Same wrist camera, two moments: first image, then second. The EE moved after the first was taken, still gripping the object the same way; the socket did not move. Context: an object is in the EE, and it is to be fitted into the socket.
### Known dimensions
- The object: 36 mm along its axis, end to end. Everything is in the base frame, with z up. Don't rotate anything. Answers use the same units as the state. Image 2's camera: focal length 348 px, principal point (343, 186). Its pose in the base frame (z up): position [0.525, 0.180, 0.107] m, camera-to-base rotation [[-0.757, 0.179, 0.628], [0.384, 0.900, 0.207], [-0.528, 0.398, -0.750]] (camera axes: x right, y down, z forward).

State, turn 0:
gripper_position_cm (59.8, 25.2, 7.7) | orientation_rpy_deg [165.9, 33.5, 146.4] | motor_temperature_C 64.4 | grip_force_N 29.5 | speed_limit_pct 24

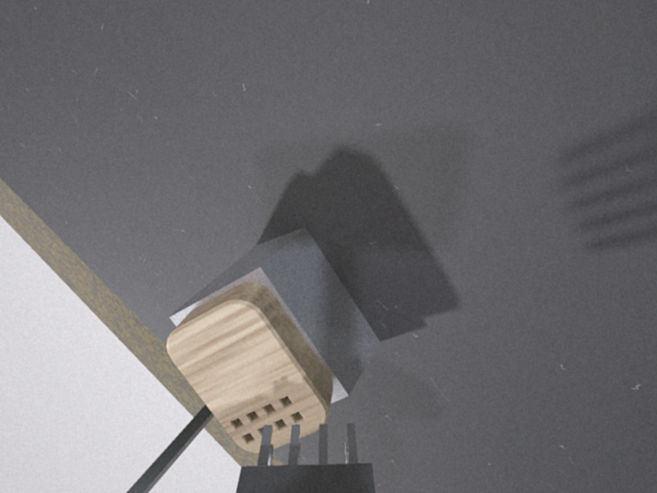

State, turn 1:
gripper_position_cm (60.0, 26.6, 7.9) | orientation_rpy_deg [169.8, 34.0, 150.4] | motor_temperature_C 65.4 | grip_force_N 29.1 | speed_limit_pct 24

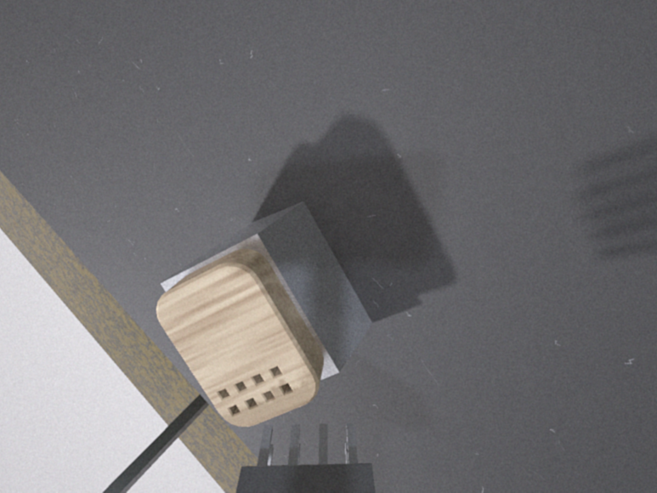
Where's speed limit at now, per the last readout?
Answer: 24%
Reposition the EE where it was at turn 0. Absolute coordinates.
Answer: (59.8, 25.2, 7.7)
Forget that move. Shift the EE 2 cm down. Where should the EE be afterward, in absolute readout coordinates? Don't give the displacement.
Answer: (60.0, 26.6, 5.9)
